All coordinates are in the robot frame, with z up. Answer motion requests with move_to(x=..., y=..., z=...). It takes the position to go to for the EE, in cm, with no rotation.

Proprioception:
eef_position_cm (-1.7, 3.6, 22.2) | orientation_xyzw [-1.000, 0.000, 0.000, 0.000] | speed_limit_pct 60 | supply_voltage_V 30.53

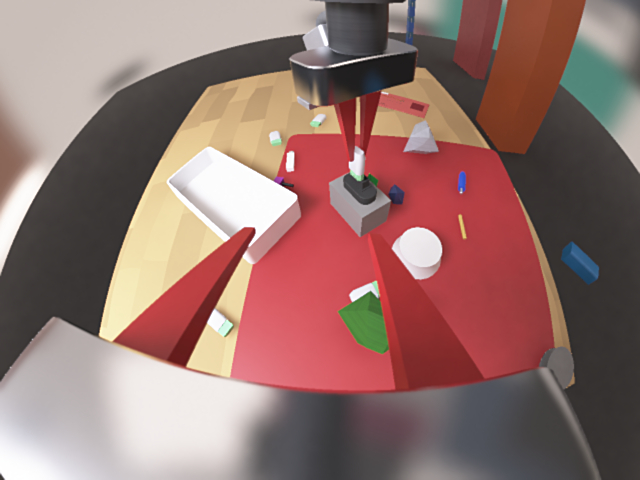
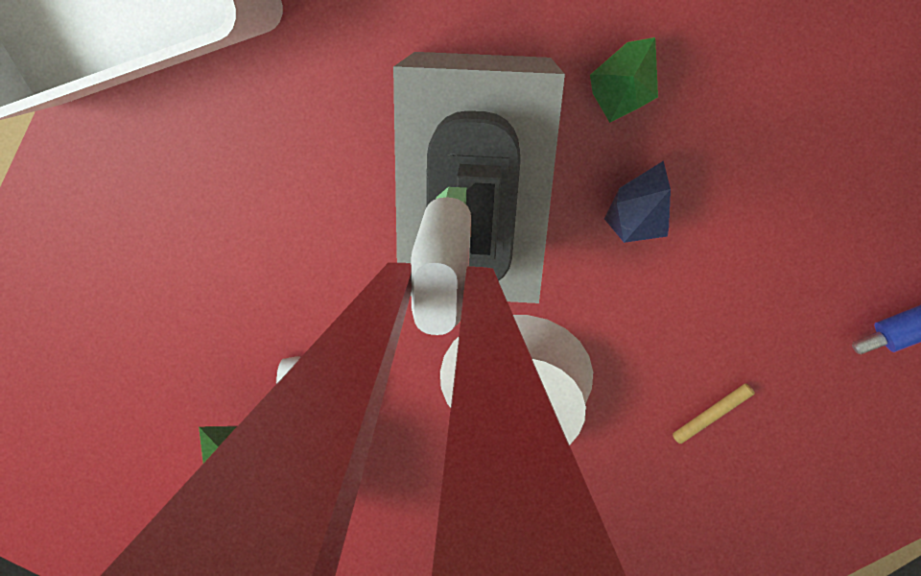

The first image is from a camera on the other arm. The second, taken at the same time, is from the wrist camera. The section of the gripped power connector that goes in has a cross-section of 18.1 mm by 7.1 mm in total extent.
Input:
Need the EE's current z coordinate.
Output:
22.2 cm
